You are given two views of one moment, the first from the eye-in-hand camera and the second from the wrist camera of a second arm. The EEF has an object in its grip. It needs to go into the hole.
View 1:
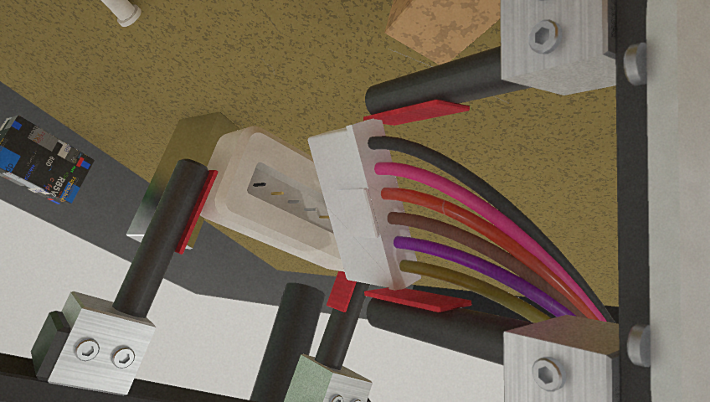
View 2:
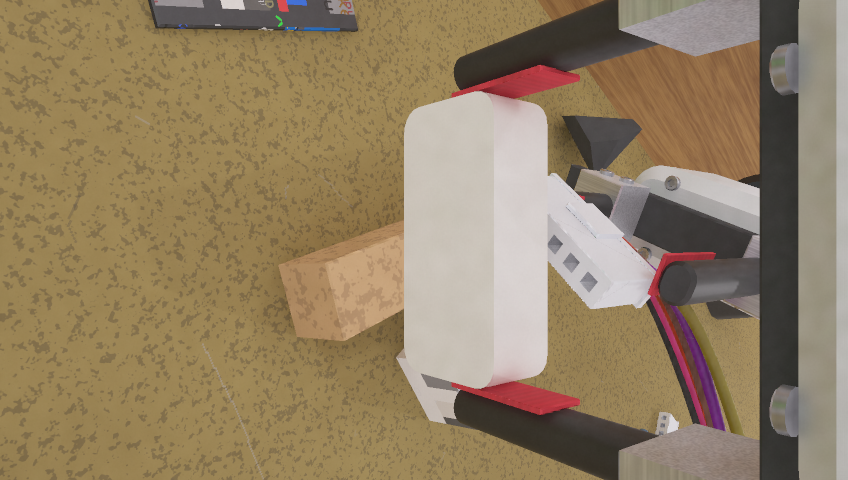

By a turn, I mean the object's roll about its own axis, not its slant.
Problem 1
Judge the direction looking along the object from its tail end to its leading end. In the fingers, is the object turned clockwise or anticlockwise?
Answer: Anticlockwise

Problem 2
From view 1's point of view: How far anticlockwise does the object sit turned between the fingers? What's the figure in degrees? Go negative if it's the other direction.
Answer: +18

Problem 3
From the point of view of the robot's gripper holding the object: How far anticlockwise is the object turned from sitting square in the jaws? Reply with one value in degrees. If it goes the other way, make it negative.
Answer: +18

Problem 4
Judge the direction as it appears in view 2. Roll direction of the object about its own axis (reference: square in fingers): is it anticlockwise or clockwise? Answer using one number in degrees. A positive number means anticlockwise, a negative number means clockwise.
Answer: -18

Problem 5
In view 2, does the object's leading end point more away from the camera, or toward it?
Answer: Toward
